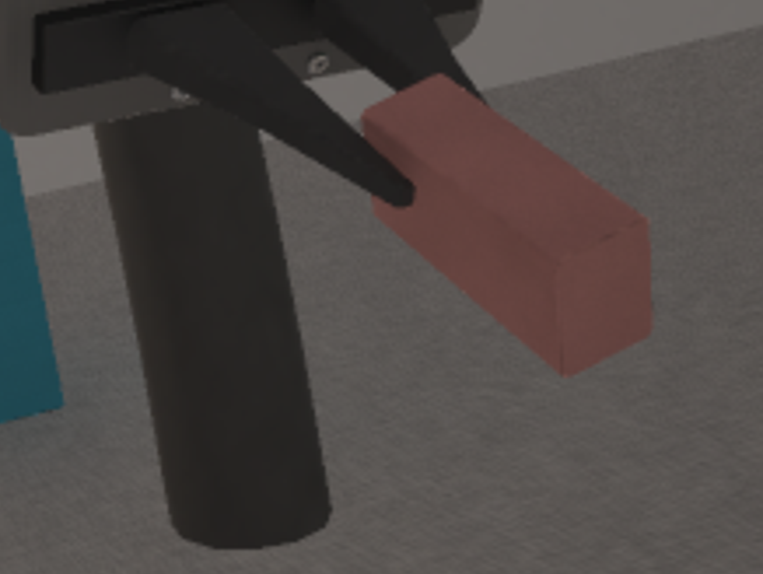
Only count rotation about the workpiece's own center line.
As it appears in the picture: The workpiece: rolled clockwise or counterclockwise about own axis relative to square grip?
counterclockwise
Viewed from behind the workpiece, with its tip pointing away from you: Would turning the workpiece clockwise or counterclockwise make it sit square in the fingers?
counterclockwise
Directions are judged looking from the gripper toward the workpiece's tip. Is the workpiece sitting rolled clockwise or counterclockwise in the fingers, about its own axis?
clockwise
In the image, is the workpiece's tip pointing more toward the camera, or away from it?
toward
